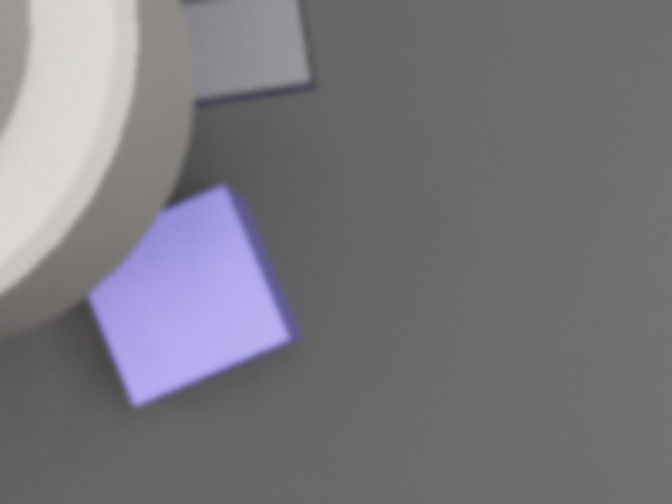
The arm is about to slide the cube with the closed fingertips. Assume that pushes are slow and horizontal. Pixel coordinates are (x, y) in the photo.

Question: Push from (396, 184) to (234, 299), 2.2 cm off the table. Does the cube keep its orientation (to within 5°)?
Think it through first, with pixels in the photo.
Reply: In the photo, it goes mostly left.
The center of mass is at (191, 297). Projected to the push's height, it's at (185, 296).
The push's line passes below the center of mass.
Pushing left, below the center of mass, turns it clockwise.
Answer: No
